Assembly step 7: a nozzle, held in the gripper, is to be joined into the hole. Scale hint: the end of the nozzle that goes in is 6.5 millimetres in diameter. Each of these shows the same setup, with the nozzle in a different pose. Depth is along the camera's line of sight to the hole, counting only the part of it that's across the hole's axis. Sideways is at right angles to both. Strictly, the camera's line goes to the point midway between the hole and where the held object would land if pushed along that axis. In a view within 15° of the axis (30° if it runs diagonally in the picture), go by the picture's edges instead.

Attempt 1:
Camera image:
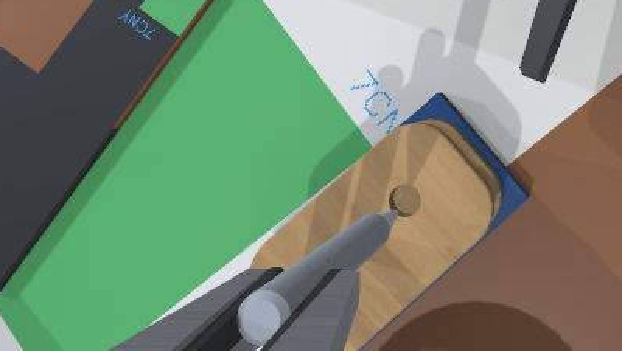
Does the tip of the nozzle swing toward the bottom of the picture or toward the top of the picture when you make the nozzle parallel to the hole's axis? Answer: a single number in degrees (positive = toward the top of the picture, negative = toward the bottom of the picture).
-1

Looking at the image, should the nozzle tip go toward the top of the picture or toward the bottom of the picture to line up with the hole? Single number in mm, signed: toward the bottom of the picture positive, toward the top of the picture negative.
-1.3

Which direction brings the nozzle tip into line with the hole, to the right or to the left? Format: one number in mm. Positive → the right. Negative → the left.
0.1

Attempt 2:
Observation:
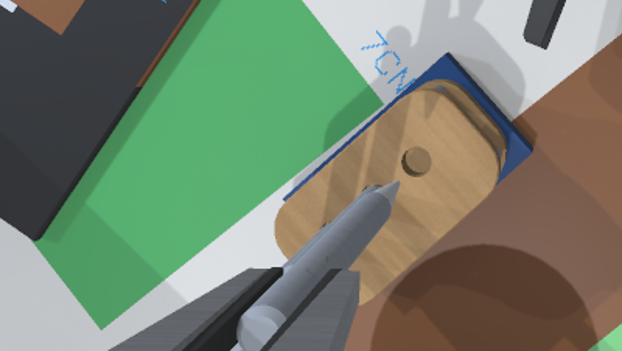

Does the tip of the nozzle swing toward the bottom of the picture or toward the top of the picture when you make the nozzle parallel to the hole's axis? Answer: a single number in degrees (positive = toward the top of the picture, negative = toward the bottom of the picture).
0

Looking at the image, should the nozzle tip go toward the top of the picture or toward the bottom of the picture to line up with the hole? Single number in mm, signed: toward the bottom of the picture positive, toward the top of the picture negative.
0.0

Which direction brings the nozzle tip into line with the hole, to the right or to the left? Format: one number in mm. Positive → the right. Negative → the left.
0.0

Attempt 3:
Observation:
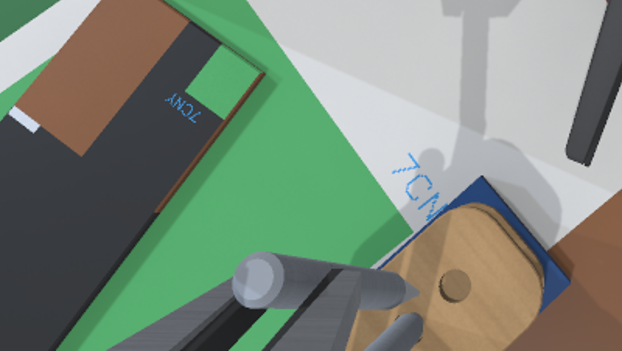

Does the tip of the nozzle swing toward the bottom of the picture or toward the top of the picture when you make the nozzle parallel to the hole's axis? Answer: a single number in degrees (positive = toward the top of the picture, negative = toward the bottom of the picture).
10

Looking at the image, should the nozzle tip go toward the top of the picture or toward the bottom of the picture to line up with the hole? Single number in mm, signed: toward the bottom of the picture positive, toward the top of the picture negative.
0.8

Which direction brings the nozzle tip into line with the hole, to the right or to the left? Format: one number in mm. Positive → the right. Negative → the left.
6.4

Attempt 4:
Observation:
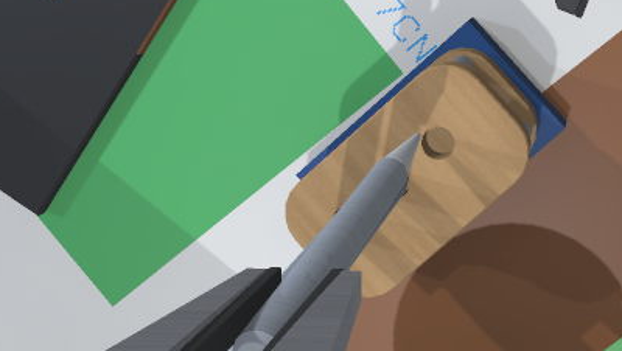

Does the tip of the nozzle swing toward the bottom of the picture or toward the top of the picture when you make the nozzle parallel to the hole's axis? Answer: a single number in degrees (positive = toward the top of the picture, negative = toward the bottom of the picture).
-6

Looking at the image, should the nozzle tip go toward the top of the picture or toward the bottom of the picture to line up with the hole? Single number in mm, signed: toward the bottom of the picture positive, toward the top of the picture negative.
2.8

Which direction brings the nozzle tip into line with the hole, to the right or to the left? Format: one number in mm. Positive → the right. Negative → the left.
3.8

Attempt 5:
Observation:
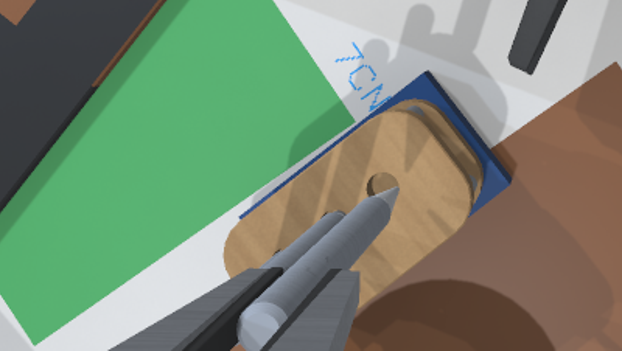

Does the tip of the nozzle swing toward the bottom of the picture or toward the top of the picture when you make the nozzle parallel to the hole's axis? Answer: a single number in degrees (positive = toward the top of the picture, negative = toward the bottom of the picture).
0

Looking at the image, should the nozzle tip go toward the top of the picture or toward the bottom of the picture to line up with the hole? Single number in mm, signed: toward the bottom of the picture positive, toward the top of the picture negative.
1.3

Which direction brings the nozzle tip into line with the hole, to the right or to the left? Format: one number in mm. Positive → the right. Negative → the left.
-4.7

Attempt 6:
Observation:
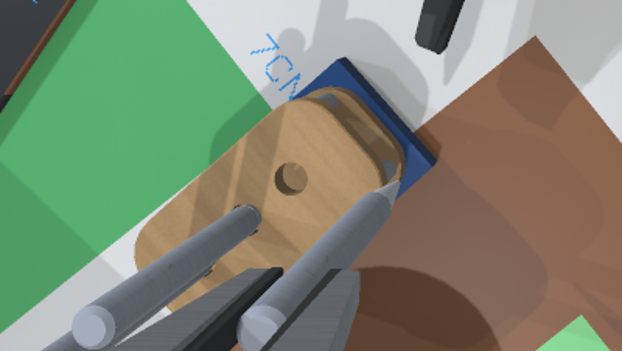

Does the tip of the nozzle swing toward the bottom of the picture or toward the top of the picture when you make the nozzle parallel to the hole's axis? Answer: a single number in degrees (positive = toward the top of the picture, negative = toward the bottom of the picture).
0

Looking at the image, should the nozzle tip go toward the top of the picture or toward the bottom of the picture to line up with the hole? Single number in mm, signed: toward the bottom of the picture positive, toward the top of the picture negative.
-0.3

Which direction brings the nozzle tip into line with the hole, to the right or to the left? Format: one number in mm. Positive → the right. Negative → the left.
-25.3

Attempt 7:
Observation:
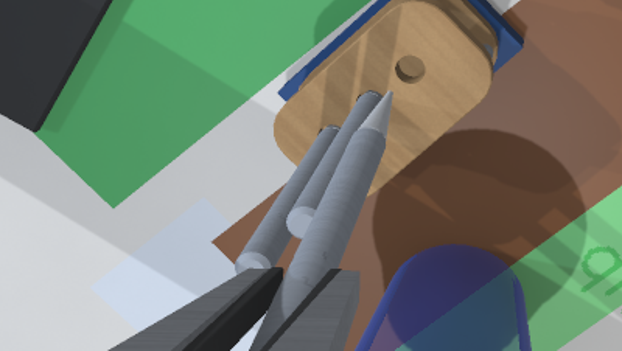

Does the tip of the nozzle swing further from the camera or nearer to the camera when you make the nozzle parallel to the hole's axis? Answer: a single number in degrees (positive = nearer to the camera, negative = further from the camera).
-6

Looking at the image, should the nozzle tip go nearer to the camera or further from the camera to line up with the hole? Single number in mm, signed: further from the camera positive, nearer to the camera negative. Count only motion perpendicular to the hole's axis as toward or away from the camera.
3.9

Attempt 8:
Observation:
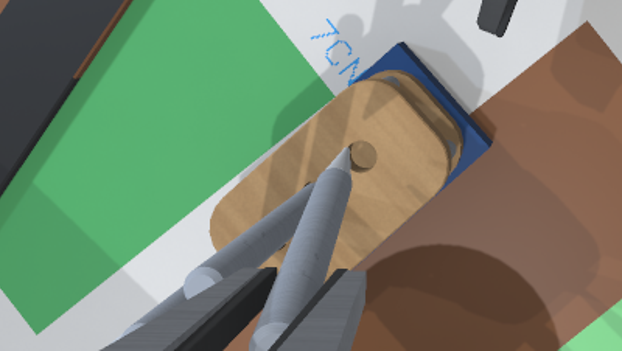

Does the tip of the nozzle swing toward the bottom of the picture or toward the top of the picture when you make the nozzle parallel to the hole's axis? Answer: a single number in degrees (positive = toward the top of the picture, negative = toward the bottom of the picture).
-7

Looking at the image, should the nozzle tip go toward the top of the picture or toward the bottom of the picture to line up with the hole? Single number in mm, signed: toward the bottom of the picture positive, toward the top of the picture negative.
3.9

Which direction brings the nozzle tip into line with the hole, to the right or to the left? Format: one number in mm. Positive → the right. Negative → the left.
0.4
